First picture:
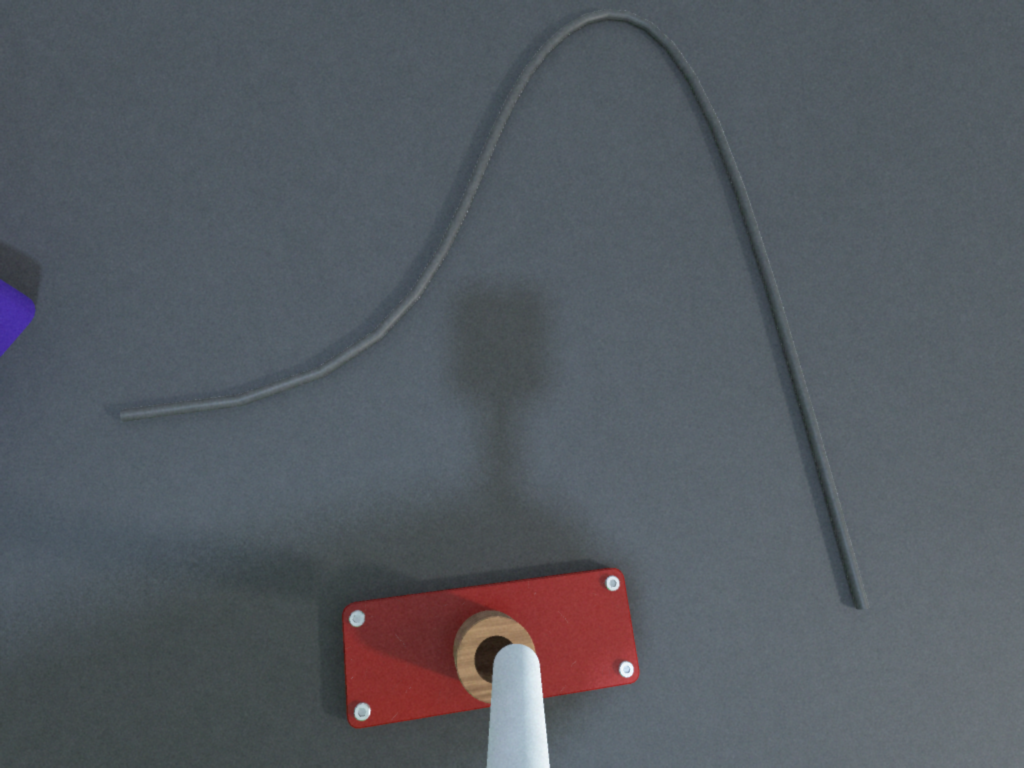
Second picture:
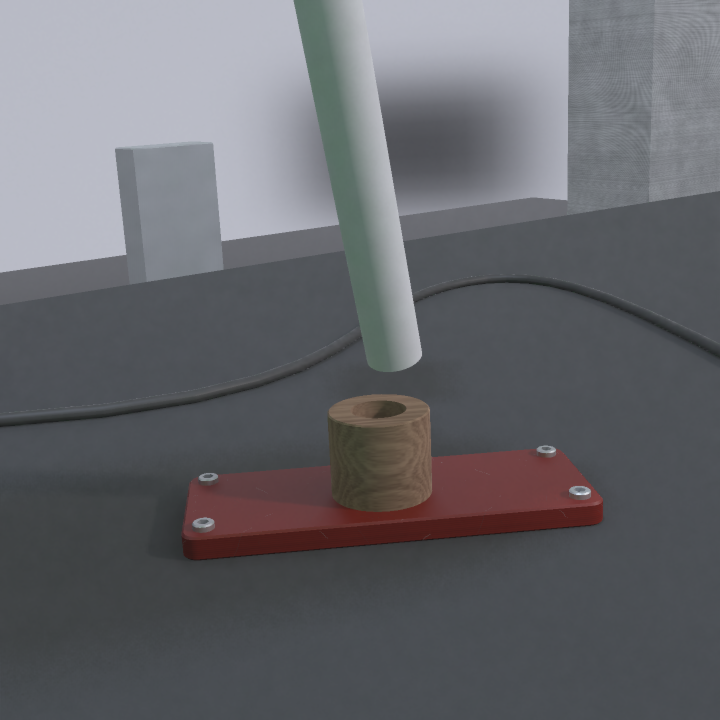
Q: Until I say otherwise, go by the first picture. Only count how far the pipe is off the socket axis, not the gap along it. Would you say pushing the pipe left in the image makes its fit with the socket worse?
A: No
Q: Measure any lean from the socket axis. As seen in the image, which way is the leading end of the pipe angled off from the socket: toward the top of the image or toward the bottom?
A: top
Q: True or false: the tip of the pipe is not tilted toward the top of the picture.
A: False
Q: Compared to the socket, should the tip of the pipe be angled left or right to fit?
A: Left.
